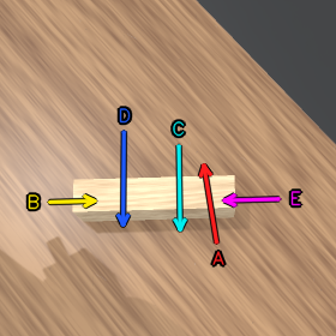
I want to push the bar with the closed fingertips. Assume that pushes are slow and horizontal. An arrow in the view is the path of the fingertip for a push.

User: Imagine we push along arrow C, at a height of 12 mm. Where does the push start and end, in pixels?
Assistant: From [178, 146] to [180, 229]

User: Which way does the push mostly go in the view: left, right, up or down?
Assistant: down

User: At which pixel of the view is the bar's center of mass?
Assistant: [156, 199]

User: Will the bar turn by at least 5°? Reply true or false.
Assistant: true
